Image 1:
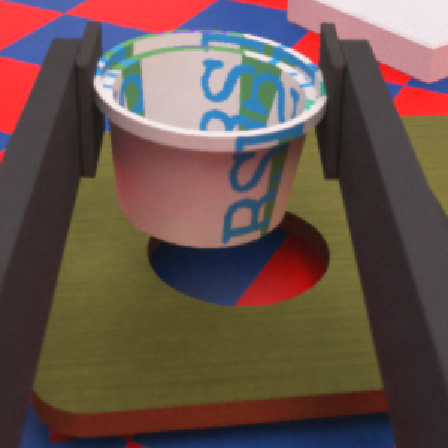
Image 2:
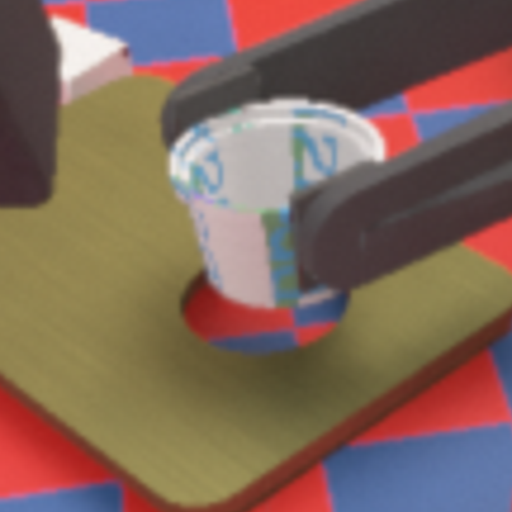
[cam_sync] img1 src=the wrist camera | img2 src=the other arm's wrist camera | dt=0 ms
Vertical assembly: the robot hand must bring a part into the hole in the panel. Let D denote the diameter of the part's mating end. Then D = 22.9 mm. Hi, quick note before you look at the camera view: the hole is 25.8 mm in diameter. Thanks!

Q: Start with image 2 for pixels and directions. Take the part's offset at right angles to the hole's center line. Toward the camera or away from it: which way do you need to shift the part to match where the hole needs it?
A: Away
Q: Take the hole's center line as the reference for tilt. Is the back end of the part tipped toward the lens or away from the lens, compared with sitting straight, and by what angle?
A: Away from the lens, 3°
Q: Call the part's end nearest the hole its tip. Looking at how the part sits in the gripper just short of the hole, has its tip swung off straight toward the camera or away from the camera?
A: Its tip has swung 3° toward the camera.
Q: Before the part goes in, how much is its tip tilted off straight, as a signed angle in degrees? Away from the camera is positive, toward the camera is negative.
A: -3°
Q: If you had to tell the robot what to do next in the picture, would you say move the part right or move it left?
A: I'd say move it left.
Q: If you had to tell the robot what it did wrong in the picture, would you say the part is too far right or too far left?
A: I'd say it's too far right.
